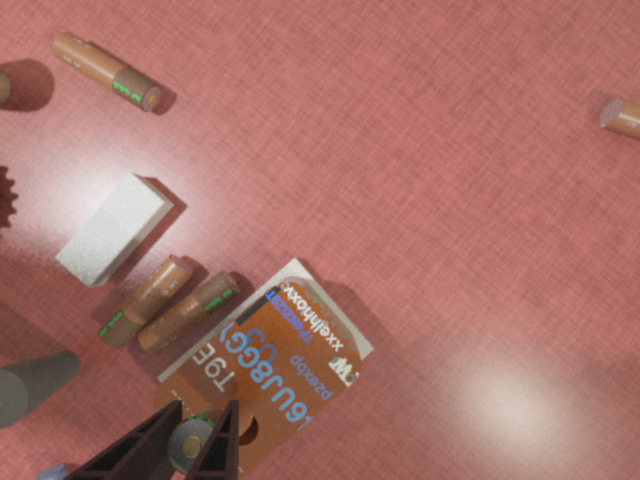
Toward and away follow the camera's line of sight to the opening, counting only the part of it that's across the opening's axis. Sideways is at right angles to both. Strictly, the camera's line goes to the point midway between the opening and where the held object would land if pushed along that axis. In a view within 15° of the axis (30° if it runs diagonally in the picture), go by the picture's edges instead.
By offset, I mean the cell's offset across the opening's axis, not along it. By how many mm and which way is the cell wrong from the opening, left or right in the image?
4.7 mm left

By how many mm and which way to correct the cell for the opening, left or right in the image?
4.7 mm right

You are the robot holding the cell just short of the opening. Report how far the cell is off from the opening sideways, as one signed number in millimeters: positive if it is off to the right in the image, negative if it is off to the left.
-4.7 mm

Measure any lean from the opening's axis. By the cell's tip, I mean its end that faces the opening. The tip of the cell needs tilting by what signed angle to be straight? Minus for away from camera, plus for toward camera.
+16°

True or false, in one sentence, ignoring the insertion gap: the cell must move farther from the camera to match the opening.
True, it must move farther from the camera.
